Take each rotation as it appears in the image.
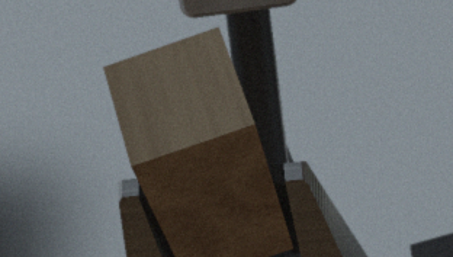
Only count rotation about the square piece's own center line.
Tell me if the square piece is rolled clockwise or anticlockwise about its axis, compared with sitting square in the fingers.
Anticlockwise
